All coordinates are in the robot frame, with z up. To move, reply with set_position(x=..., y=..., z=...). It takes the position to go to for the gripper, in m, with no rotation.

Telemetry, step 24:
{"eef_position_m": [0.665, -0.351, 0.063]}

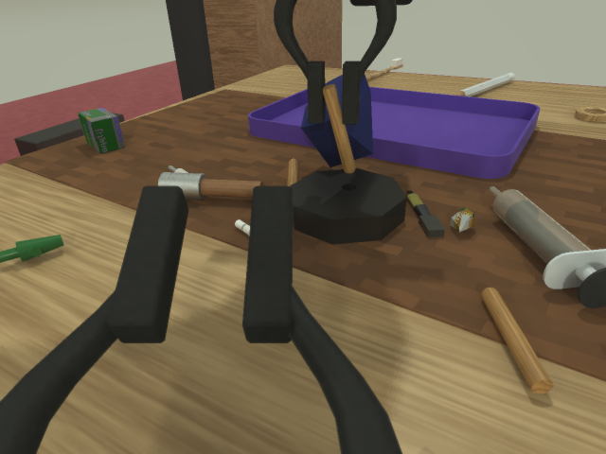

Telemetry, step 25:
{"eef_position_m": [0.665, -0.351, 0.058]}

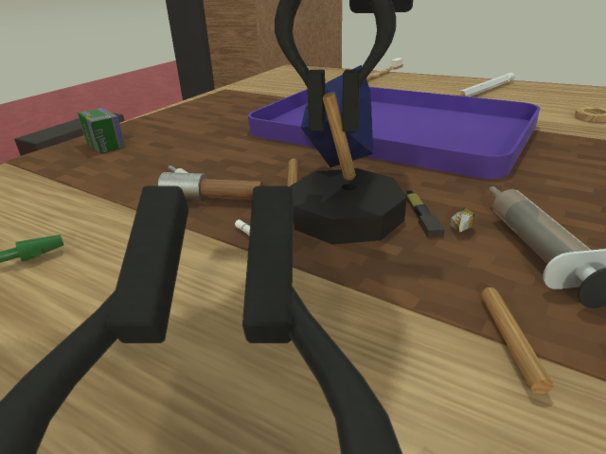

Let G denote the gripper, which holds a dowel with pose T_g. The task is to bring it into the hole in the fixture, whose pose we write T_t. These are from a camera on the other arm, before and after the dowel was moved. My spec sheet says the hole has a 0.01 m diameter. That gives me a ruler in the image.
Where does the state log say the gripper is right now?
[0.665, -0.351, 0.058]
